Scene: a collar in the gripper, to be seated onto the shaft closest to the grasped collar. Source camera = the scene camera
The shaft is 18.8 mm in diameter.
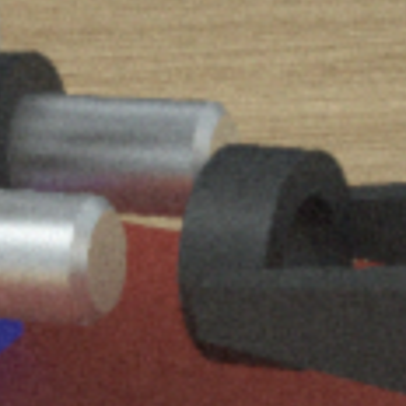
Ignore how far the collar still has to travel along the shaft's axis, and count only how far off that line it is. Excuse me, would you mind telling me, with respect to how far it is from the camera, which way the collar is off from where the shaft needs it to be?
Too far from the camera
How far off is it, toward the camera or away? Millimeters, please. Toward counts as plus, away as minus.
-5.3 mm
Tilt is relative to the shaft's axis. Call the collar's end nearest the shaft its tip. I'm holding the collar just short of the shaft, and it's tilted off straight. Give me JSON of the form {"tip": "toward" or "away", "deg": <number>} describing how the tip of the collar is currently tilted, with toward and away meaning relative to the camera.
{"tip": "away", "deg": 5}
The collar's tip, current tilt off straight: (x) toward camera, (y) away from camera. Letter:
y
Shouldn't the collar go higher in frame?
No
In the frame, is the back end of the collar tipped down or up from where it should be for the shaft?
down
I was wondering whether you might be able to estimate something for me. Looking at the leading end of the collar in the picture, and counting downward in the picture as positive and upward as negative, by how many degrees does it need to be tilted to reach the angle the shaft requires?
+2°
